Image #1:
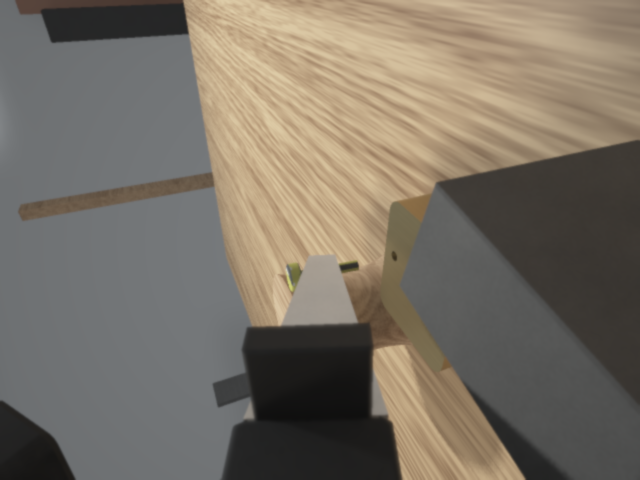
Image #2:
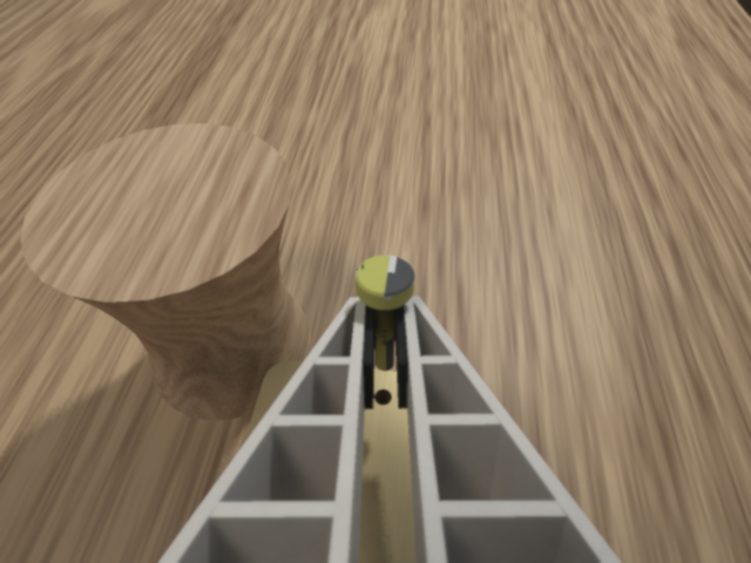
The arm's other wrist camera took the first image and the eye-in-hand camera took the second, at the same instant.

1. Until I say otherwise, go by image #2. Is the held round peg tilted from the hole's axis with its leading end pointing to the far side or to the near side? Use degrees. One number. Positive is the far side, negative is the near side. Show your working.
Leading end at (384, 363)
30 mm back along its center line: (384, 277)
If it were straight, that would be at (383, 289)
The difference has a component of 12.5 px to the far side
At about 3.84 px/mm, that's 12.5 / 3.84 = 3.3 mm
Its back end leans asin(3.3 / 30) = 6° that way, so its leading end points to the near side
Final answer: -6
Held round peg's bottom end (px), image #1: (357, 265)
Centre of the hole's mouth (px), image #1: (394, 256)
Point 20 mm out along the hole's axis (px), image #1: (355, 266)
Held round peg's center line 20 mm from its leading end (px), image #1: (314, 273)
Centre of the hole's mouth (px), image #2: (383, 397)
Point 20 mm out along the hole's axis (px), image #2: (382, 361)
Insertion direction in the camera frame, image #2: [0.02, 0.63, 0.78]
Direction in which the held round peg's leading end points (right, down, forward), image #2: [0.01, 0.71, 0.71]
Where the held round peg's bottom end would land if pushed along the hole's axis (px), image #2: (385, 397)
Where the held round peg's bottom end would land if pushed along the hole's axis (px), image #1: (394, 255)
